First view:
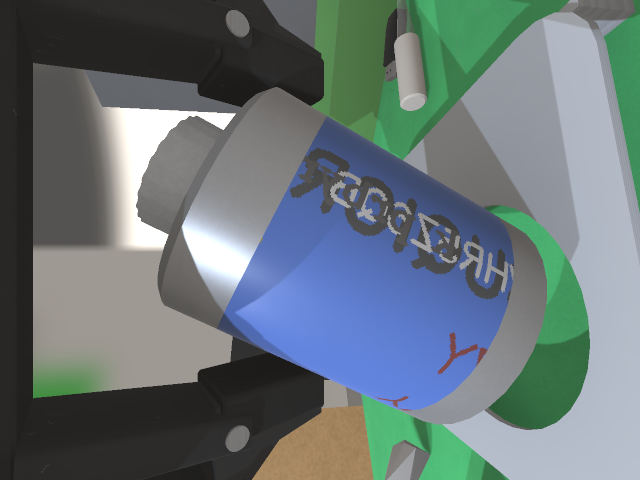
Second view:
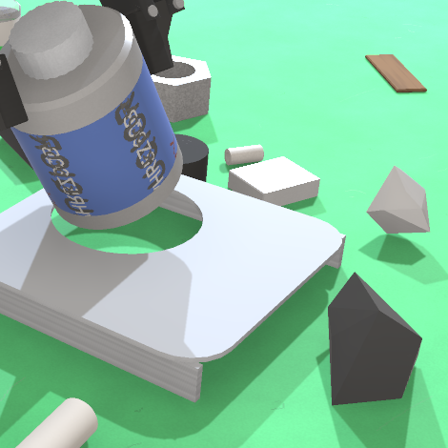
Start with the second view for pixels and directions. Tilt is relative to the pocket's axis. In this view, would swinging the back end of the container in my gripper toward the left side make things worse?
Yes
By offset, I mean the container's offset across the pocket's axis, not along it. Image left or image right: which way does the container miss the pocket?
Image left
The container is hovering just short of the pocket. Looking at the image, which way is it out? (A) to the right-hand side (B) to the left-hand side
B
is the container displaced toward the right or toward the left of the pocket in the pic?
toward the left
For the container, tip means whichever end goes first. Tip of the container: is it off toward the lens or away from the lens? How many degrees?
Away from the lens, 19°
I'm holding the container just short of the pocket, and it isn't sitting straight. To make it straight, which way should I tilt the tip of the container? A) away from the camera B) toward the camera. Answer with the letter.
B
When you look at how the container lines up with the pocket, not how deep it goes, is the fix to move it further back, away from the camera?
No
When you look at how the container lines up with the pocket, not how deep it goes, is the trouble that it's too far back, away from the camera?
Yes
